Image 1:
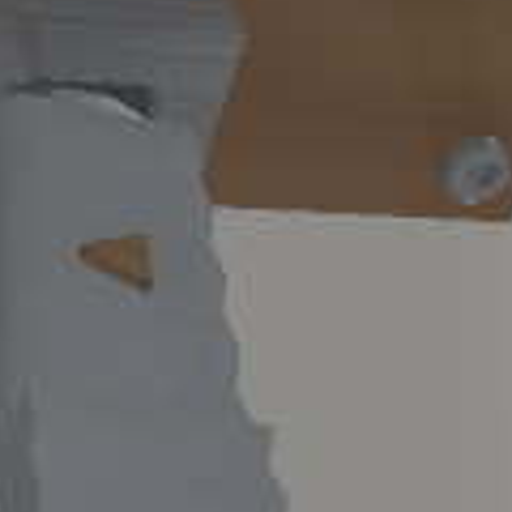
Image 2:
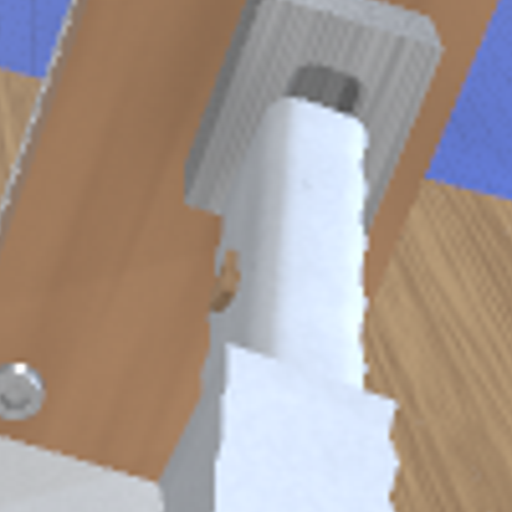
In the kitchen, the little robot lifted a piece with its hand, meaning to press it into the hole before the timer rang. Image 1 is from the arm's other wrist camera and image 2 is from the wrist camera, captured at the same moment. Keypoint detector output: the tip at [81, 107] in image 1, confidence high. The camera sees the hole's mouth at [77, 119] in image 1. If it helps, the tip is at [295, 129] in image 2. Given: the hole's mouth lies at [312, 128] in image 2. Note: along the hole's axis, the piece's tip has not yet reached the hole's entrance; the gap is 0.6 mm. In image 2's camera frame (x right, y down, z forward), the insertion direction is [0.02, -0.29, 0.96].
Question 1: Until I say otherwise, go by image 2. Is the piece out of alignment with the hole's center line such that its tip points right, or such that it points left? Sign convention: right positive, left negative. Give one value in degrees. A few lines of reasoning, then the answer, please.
Tip at [295, 129]
30 mm back along its center line: [279, 379]
If it were straight, that would be at [326, 312]
The difference has a component of 58.4 px left
At about 14.51 px/mm, that's 58.4 / 14.51 = 4.0 mm
Its tail end leans asin(4.0 / 30) = 8° that way, so its tip points right
So: 8
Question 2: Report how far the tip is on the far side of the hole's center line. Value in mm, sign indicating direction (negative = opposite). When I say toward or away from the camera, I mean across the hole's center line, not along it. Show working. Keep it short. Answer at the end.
Image 2: tip at [295, 129], hole at [312, 128]
Image 1: tip at [81, 107], hole at [77, 119]
Let g be the gap along the axis, d the offset away from image 2's camera, and s the offset to the right in image 2
s ≈ -1.4 mm
In image 2 it looks -0.2 mm out along the axis: 0.42 g + 0.91 d + 0.01 s = -0.2
In image 1 it looks -0.6 mm out along the axis: 0.66 g - 0.04 d + 0.75 s = -0.6
Solving: g = 0.7 mm, d = -0.5 mm
So: -0.5
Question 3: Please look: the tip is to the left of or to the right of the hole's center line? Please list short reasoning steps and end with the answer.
Tip at [295, 129], hole at [312, 128]
Gap along the axis ≈ 0.6 mm
Pushed straight in, it lands at [294, 126]
Its miss has a component of 16.8 px left
Scale that way ≈ 11.83 px/mm
Offset = 16.8 / 11.83 = 1.4 mm
So: Left
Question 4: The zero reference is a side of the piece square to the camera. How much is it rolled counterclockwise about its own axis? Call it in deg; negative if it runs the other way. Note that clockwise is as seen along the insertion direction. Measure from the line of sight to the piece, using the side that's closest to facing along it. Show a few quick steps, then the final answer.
Across its tip, its midline runs from [282, 124] to [308, 133]
Square to the camera, that would run from [281, 128] to [309, 130]
So it's rolled about 18° clockwise
So: -18
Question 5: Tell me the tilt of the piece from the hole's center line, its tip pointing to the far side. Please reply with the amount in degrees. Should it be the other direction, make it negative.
-10
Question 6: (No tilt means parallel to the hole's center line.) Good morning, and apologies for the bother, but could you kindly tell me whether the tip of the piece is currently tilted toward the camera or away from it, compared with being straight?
Toward
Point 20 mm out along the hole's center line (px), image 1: [159, 324]
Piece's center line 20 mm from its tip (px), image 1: [100, 295]
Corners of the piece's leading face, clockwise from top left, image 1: [52, 85], [119, 99], [110, 128], [43, 114]
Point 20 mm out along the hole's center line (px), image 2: [333, 240]
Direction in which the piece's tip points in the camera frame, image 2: [0.12, -0.46, 0.88]
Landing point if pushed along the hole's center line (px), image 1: [79, 101]
